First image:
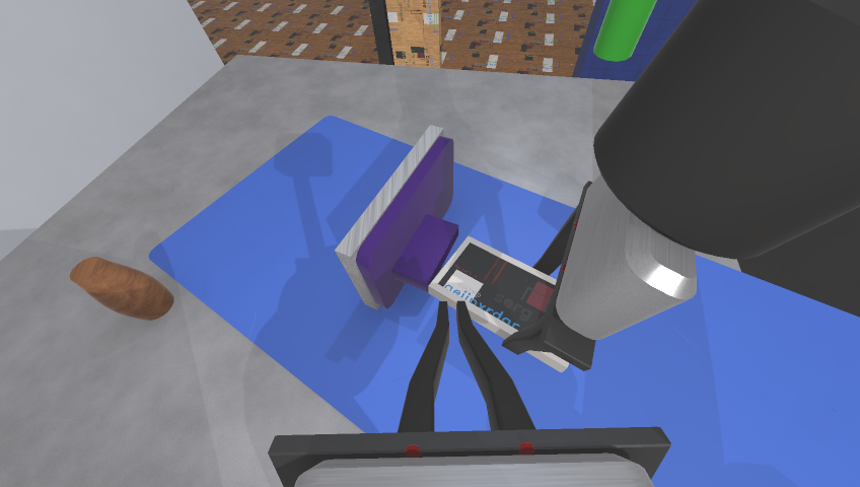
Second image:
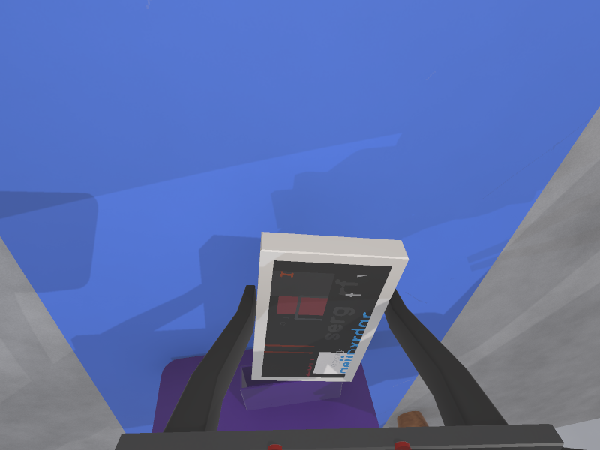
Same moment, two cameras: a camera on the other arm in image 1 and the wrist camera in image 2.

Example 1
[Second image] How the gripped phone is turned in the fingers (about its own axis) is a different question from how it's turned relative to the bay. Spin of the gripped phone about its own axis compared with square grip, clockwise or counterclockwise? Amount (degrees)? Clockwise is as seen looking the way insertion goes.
counterclockwise, 1°
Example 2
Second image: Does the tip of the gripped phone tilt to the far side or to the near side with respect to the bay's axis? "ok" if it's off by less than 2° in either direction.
ok
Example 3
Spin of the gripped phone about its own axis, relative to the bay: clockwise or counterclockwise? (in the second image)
clockwise
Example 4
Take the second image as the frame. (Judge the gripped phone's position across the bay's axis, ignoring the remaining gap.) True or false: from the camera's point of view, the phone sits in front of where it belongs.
True
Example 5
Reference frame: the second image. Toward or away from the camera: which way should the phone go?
Away from the camera
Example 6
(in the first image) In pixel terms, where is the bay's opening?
(444, 257)
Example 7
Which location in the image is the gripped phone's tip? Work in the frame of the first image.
(448, 263)
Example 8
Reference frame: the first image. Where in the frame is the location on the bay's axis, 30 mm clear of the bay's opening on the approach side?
(478, 270)
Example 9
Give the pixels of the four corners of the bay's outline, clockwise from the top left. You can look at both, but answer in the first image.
(458, 226), (458, 235), (428, 291), (427, 283)
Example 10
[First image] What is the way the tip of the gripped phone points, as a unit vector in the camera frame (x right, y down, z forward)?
[-0.83, -0.44, 0.34]
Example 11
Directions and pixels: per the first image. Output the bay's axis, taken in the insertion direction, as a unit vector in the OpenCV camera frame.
[-0.90, -0.34, 0.28]
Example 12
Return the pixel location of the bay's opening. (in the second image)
(291, 370)
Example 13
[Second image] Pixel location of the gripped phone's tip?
(301, 372)
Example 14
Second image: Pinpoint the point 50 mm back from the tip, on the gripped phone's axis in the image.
(314, 323)
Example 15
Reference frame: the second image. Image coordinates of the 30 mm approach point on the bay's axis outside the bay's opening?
(288, 345)
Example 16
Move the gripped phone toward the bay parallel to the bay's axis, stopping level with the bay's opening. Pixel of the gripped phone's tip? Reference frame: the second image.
(301, 377)
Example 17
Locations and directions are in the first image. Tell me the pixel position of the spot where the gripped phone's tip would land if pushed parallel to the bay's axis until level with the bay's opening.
(441, 260)
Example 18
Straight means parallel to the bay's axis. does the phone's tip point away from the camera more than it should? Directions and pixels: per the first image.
yes
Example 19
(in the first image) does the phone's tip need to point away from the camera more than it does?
no
